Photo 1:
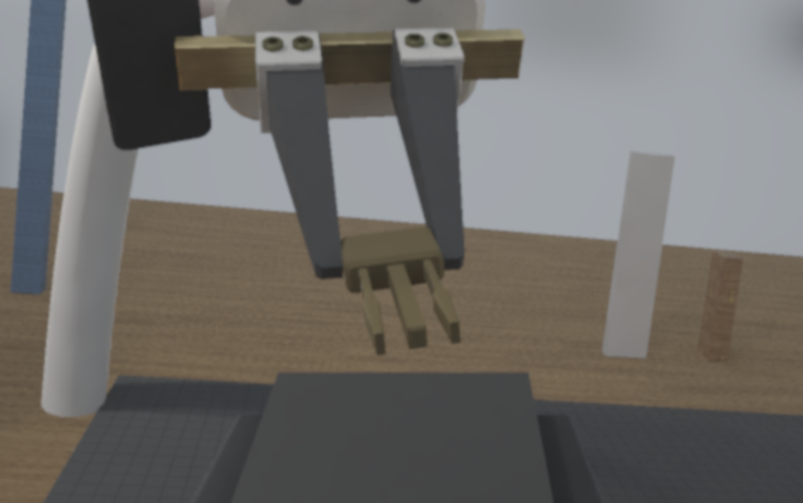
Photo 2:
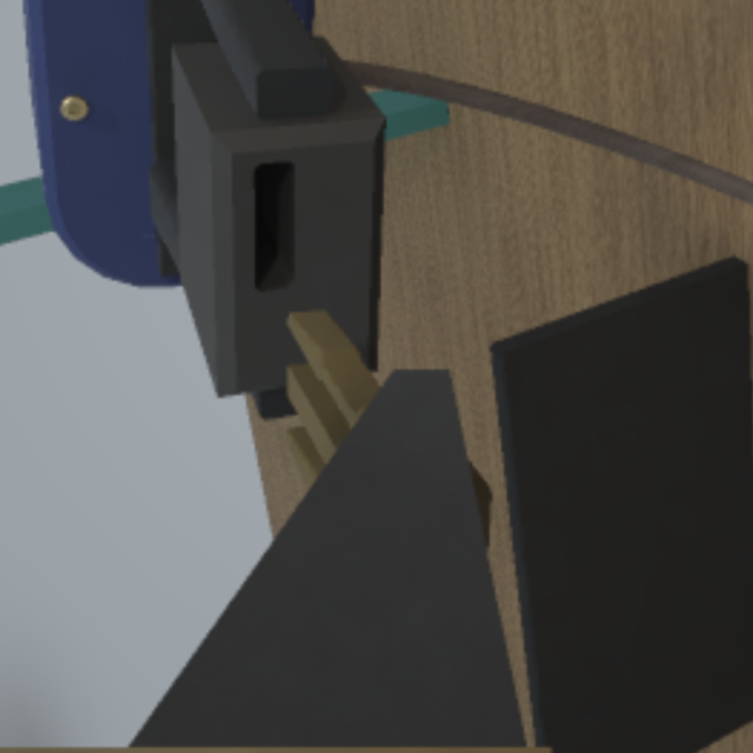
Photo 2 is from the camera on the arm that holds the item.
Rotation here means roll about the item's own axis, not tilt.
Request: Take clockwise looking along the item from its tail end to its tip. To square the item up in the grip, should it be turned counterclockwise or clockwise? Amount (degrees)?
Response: Counterclockwise, 4 deg
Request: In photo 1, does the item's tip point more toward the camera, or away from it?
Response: Toward
